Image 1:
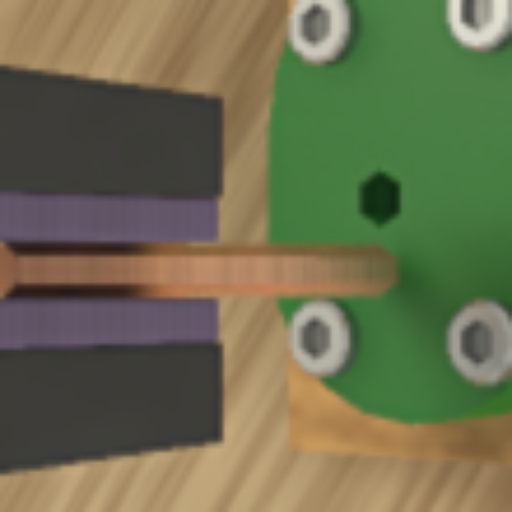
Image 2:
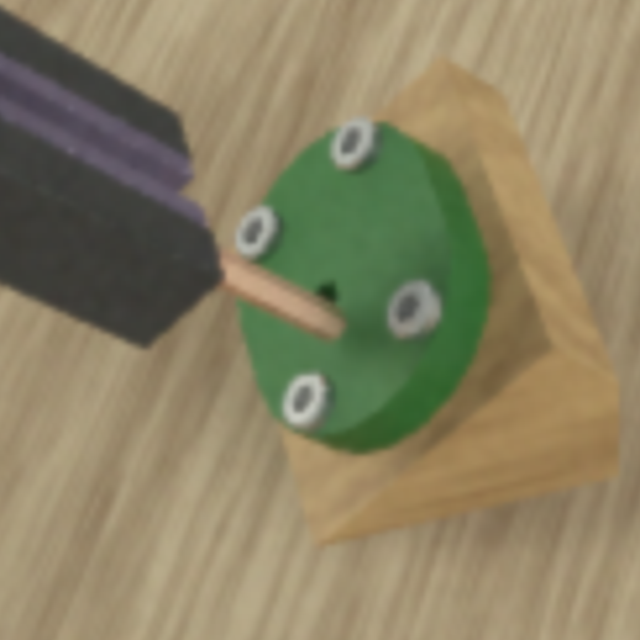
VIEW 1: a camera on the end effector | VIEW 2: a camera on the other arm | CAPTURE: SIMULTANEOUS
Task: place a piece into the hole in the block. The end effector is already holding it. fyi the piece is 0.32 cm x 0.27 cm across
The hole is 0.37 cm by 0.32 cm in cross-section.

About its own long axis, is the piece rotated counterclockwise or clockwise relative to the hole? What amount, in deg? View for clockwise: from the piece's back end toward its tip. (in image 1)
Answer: Unclear from this view: somewhere between 17.0° clockwise and 12.0° counterclockwise. A closer look or another angle would help.

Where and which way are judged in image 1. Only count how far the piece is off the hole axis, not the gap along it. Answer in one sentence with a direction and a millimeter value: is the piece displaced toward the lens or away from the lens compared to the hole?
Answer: It is displaced 1 mm toward the lens.

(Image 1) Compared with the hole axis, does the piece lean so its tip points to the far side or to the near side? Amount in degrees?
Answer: 0.0°

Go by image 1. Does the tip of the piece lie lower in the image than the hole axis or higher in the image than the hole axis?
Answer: lower

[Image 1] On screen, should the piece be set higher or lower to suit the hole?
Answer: higher
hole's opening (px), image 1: (379, 198)
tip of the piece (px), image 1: (382, 269)
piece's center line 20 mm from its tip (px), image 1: (168, 269)
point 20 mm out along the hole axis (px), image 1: (167, 191)
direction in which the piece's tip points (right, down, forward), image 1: [0.70, 0.00, 0.72]
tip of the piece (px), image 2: (335, 326)
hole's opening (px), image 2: (323, 300)
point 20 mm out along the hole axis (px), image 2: (159, 216)
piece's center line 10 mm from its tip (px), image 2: (254, 284)
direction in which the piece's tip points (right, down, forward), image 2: [0.68, 0.34, 0.65]
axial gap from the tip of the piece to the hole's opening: 1 mm
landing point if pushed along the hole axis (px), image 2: (344, 330)
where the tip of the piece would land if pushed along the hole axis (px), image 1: (394, 269)
